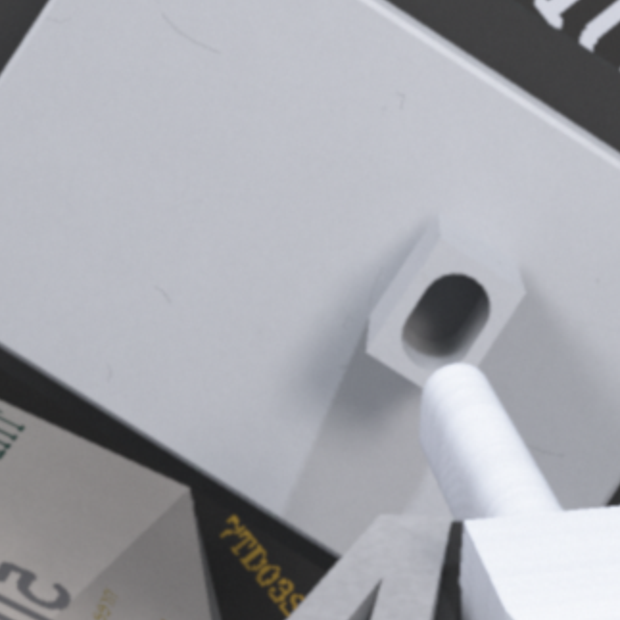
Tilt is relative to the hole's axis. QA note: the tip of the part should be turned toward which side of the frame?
Right

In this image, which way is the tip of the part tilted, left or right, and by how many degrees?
Left, 13 degrees

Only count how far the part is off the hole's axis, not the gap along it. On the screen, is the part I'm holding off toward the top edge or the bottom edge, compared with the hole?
bottom

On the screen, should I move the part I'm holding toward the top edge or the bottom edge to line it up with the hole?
top

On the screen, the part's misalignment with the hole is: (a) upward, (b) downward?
(b) downward

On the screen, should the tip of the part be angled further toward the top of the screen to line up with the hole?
No

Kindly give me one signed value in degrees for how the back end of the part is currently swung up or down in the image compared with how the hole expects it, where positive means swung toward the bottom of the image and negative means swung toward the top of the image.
+11°

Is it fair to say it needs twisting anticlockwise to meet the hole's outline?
No

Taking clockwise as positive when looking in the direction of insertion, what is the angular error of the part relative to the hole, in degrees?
-31°

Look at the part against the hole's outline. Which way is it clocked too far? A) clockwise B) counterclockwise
B
